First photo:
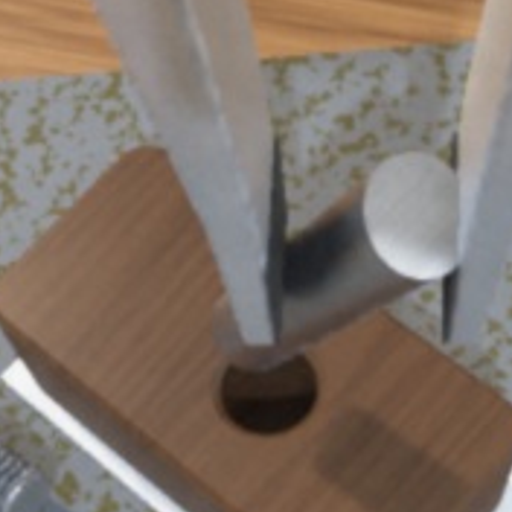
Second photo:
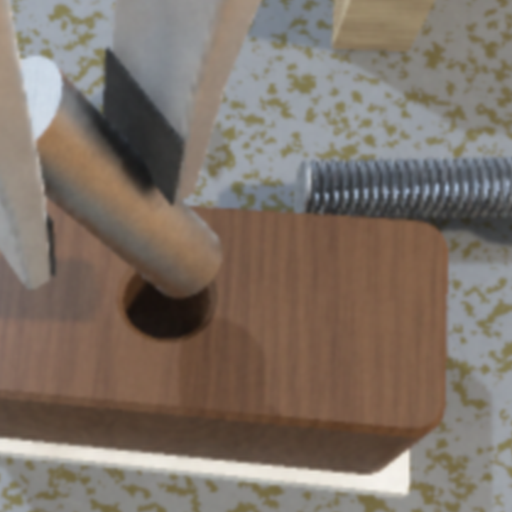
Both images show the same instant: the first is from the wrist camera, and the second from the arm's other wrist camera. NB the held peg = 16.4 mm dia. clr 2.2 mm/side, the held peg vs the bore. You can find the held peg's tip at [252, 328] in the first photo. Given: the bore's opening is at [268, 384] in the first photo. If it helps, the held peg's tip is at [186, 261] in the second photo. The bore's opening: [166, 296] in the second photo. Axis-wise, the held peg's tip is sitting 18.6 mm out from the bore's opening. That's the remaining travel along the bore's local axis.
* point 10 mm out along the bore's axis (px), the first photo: [263, 361]
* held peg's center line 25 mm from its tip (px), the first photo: [303, 294]
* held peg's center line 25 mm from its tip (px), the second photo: [133, 212]
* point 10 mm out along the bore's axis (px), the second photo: [171, 276]
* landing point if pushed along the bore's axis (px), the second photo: [177, 300]
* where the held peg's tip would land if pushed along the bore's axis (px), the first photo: [261, 375]
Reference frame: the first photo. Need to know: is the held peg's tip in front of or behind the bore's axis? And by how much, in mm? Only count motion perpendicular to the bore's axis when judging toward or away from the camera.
behind, 2.4 mm
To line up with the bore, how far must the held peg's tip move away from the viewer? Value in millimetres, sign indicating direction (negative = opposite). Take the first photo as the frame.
-2.4
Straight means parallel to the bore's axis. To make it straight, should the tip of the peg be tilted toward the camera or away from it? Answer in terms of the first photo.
The tip should be tilted 22° toward the camera.
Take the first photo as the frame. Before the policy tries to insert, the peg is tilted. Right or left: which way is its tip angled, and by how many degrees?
Left, 22 degrees
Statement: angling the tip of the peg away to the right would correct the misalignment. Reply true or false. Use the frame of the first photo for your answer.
true
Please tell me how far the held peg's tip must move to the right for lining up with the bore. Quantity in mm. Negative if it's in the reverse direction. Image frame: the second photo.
-2.5
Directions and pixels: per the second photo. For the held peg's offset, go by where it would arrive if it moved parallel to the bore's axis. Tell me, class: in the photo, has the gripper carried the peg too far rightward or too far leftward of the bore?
It has carried it too far rightward.
